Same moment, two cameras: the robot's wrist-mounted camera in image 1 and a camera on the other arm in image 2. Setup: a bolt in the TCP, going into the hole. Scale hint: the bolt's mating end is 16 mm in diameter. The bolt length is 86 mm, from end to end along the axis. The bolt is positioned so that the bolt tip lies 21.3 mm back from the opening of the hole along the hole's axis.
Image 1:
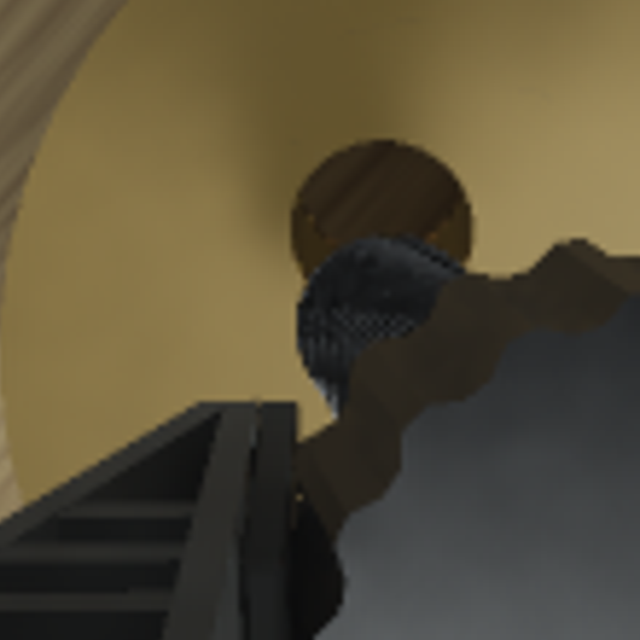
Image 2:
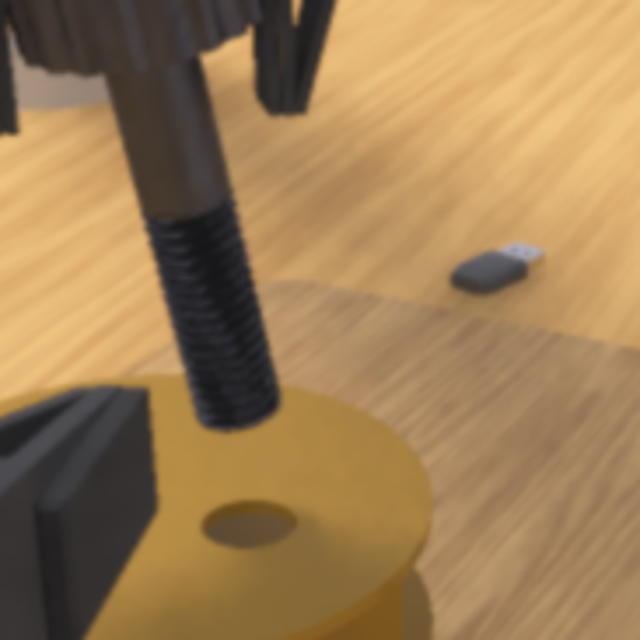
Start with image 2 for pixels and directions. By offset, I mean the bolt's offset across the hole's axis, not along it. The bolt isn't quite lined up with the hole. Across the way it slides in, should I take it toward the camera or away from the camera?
toward
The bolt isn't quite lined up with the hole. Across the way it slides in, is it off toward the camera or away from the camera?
away
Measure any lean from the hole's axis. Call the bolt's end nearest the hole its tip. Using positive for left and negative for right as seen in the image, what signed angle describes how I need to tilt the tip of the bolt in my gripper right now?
9°
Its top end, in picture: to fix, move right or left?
right
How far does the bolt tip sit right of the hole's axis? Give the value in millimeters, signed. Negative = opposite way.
-0.5
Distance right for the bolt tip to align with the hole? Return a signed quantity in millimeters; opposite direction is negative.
0.5
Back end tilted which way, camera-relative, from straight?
Toward the camera.
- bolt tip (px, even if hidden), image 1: (383, 322)
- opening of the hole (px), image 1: (381, 231)
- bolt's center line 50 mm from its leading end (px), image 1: (519, 474)
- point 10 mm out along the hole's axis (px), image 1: (382, 255)
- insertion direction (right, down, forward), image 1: [-0.01, -0.29, 0.96]
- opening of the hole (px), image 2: (248, 523)
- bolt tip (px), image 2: (239, 410)
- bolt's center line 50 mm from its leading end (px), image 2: (173, 150)
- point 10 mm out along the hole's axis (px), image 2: (246, 475)
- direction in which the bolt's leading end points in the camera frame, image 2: [0.11, 0.84, 0.53]
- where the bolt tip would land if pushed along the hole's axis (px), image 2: (245, 514)
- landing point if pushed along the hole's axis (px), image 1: (381, 266)
